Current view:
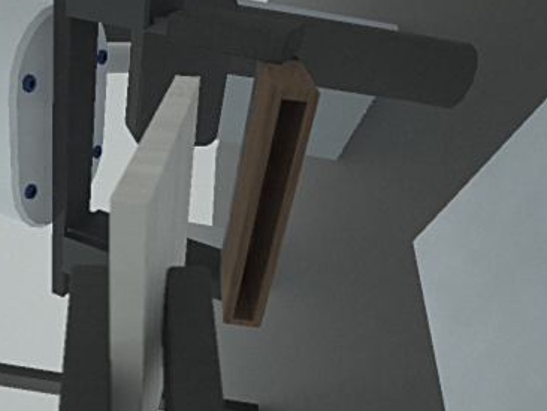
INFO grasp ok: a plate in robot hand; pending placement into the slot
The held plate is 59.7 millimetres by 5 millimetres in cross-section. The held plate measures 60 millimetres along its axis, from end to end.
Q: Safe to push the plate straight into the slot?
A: No. Swing the plate's back end 6.0 deg right, pivoting on its leading end. Turn it 3.4 deg clockwise, as seen from its back end. Move the plate 20.0 mm right and 7.8 mm to the far side. Then slide it straight in.
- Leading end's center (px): (179, 202)
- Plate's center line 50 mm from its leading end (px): (138, 336)
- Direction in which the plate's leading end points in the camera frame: [0.21, -0.50, 0.84]
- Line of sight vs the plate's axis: 27.5 deg

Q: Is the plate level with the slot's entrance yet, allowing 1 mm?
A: Yes
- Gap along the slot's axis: 0.6 mm
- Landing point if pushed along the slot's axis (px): (179, 201)
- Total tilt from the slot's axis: 6.2 deg
